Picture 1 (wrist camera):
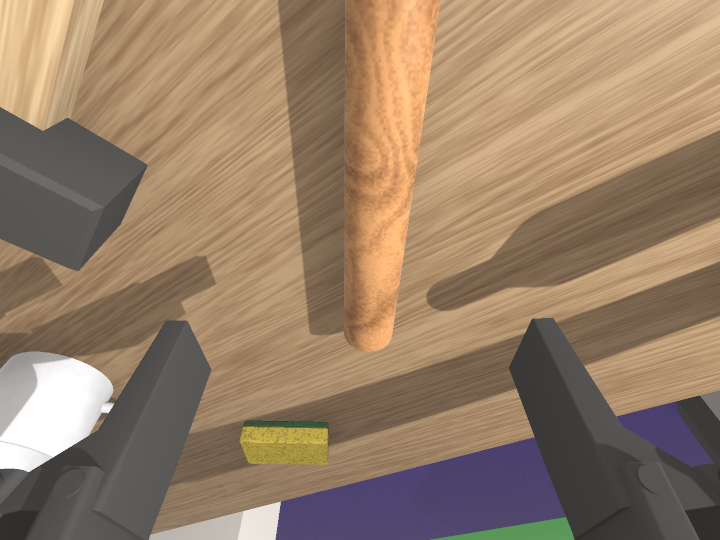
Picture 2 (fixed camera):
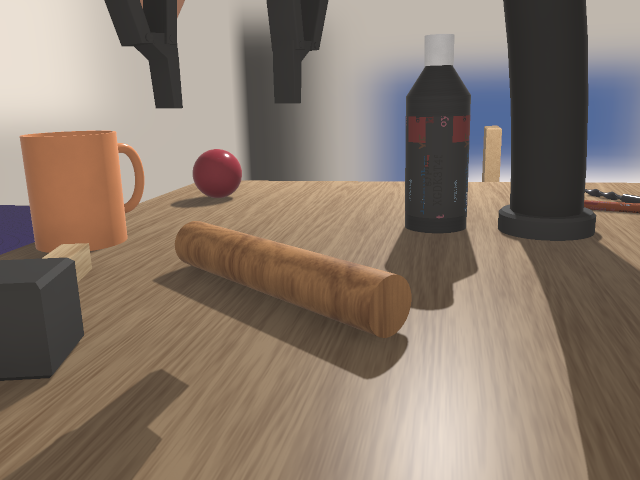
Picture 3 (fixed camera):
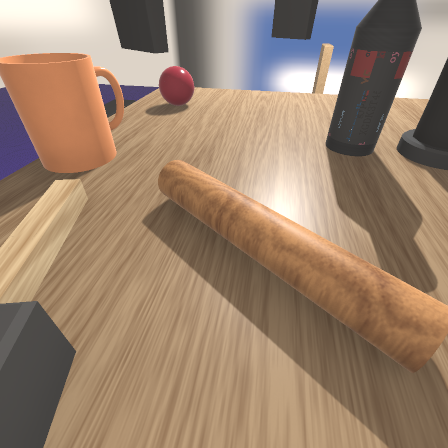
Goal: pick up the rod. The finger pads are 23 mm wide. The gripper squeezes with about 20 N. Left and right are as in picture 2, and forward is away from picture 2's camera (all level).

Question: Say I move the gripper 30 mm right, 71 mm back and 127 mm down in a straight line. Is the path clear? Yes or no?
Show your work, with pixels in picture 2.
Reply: Path of the gripper's tip: (233, 105) to (279, 320)
Height above the table: 131 mm to 4 mm
After 118 mm, a finger hits the rod at (310, 255).
Answer: No
